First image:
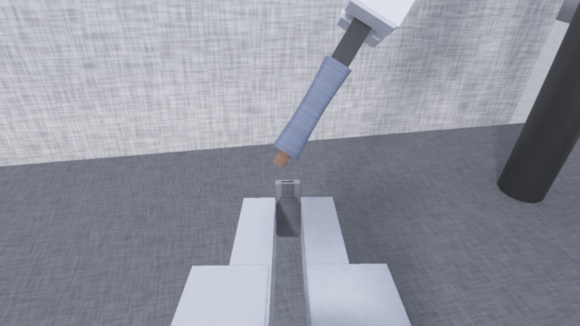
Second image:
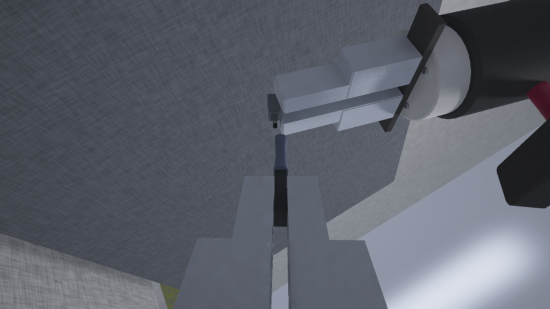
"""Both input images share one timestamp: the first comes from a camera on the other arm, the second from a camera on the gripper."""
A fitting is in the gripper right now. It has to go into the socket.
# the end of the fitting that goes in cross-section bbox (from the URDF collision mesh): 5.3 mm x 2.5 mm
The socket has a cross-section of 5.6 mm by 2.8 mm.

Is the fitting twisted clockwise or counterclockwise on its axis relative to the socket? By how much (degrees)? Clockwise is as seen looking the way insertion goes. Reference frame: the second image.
Hard to tell from this view: probably between 11 degrees clockwise and 17 degrees counterclockwise. A closer look or another angle would help.
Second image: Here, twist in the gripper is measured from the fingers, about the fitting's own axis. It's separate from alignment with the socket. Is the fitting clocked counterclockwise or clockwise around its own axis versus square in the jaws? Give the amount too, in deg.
Hard to tell from this view: probably between 17 degrees clockwise and 12 degrees counterclockwise. I'd look again from closer, or from another side.
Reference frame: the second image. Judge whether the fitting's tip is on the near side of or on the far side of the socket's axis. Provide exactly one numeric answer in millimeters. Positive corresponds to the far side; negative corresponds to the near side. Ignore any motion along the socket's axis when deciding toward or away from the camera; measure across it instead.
4.4
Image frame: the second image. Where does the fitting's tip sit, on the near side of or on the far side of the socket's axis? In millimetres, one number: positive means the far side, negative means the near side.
4.4
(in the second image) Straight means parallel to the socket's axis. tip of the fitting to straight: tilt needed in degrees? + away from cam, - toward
-32°
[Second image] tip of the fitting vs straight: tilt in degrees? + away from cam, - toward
+32°
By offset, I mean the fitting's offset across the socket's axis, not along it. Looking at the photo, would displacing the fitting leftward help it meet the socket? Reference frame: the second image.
Yes
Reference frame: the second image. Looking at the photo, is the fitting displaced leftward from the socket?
No
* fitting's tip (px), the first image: (277, 165)
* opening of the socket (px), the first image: (287, 181)
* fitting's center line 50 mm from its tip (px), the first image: (340, 60)
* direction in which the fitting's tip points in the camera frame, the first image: [-0.51, 0.86, 0.07]
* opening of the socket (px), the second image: (275, 125)
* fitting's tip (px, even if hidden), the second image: (280, 139)
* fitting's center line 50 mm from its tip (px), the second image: (280, 178)
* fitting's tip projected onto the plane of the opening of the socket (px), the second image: (279, 129)
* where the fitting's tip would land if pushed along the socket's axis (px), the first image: (278, 183)
